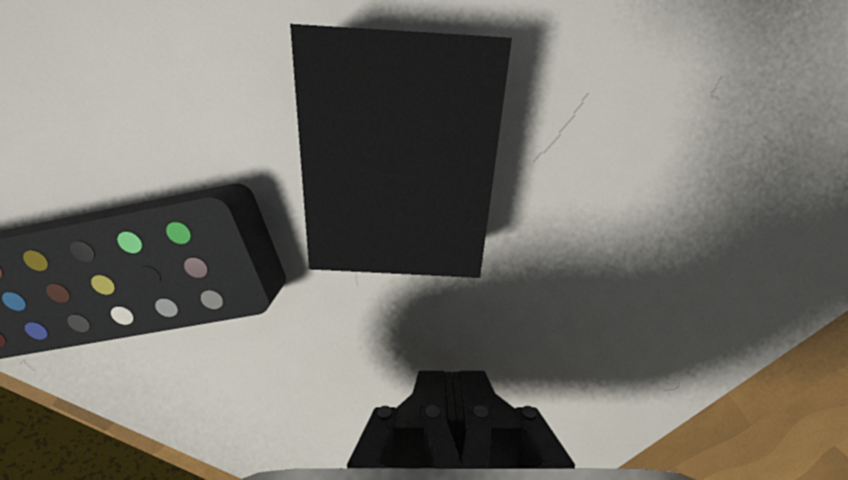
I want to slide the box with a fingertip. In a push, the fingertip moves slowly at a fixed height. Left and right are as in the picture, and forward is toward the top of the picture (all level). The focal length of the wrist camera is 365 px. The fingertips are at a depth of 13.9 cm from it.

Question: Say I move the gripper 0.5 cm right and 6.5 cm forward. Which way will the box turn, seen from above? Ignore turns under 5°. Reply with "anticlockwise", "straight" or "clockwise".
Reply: anticlockwise
